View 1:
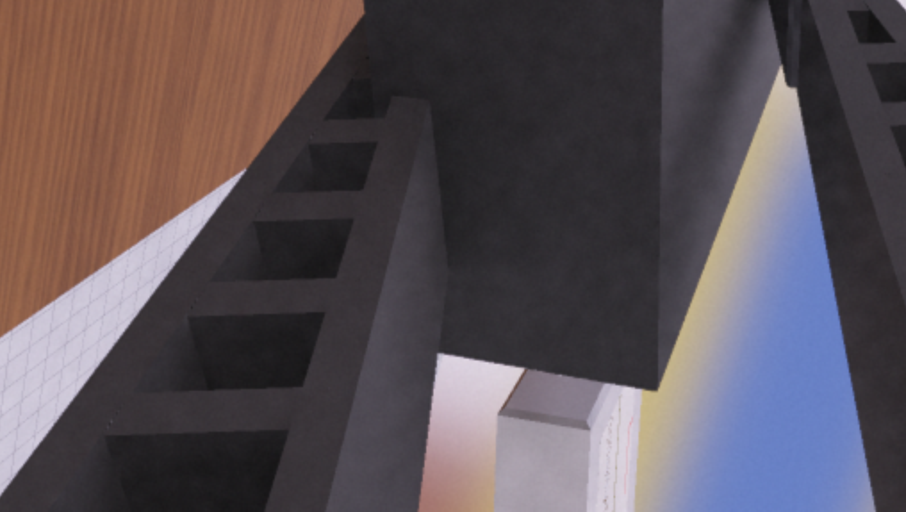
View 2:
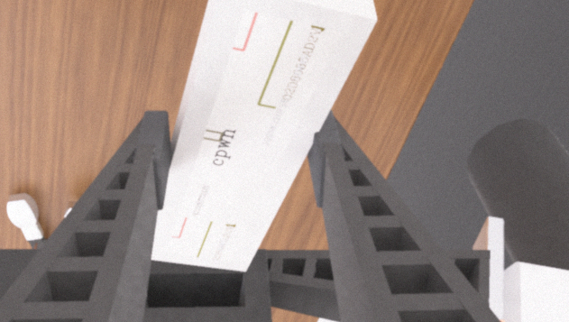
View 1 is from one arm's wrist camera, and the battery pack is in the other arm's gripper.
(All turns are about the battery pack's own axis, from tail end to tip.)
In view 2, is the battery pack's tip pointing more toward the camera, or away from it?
Away
